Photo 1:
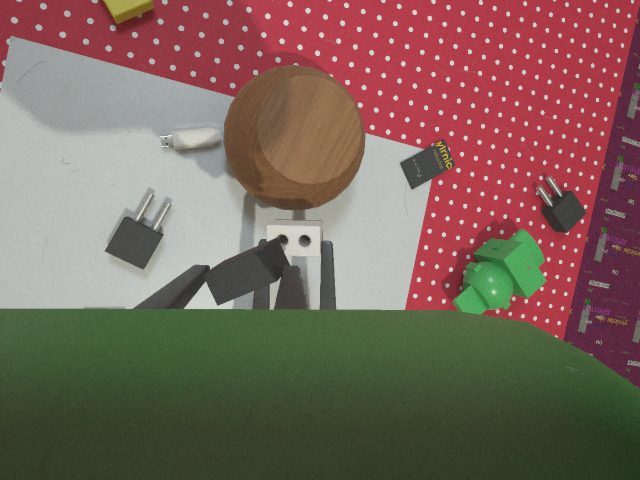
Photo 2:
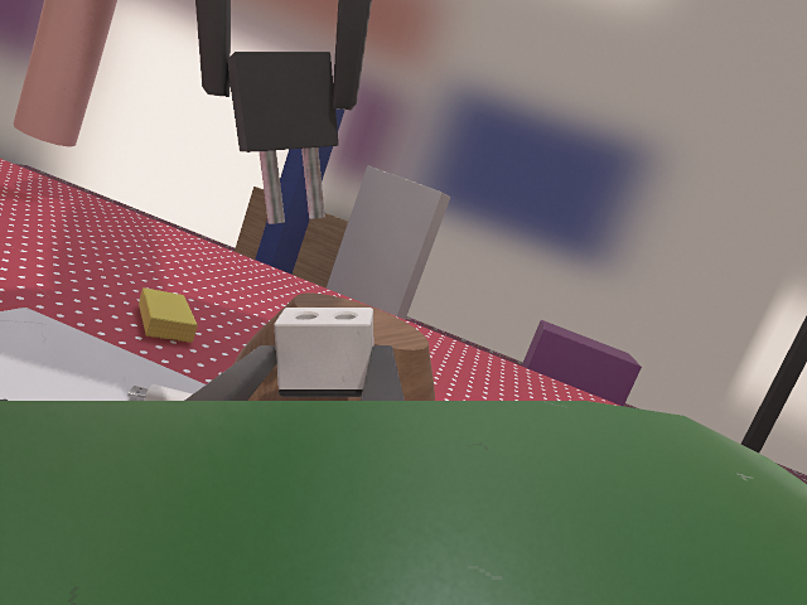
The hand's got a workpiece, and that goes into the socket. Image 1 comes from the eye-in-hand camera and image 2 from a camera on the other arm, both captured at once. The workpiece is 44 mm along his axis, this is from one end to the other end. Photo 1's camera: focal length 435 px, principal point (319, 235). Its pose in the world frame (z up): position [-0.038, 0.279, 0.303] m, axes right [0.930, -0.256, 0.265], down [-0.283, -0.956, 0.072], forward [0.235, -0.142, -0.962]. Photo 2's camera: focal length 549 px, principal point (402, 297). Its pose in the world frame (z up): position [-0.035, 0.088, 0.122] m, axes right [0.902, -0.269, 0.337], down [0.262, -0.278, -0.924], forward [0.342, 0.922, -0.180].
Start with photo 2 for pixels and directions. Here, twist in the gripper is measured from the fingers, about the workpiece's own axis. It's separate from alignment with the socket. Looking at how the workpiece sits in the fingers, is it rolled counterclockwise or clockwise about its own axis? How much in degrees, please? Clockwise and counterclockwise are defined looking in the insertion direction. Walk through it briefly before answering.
Across its tip, its midline runs from (268, 223) to (324, 216)
Square in the fingers, that would run from (269, 221) to (325, 218)
So it's rolled about 25° counterclockwise
So: counterclockwise, 25 degrees
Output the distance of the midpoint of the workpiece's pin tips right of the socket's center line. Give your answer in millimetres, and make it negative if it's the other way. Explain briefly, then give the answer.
Tip at (297, 219), socket at (325, 315)
Gap along the axis ≈ 29.4 mm
Pushed straight in, it lands at (302, 315)
Its miss has a component of 22.9 px left
Scale that way ≈ 3.31 px/mm
Offset = 22.9 / 3.31 = 6.9 mm
So: -6.9
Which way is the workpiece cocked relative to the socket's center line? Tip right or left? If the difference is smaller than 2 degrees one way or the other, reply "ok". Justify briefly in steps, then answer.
Tip at (297, 219)
30 mm back along its center line: (284, 110)
If it were straight, that would be at (291, 110)
The difference has a component of 6.7 px left
At about 3.72 px/mm, that's 6.7 / 3.72 = 1.8 mm
Its back end leans asin(1.8 / 30) = 3° that way, so its tip points right
So: right
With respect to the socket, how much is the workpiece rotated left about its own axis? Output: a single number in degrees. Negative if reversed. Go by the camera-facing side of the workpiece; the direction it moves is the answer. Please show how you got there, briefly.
Across its tip, its midline runs from (268, 223) to (324, 216)
Matched to the socket, that would run from (269, 221) to (325, 218)
So it's rolled about 25° right
So: -25
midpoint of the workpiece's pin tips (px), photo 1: (269, 252)
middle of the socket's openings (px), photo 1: (292, 241)
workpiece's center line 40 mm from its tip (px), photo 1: (242, 275)
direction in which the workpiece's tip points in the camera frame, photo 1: [0.14, -0.17, 0.98]
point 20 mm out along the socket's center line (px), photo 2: (322, 251)
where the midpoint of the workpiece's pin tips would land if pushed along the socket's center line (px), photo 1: (279, 241)
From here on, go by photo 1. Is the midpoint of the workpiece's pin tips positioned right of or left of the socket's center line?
left
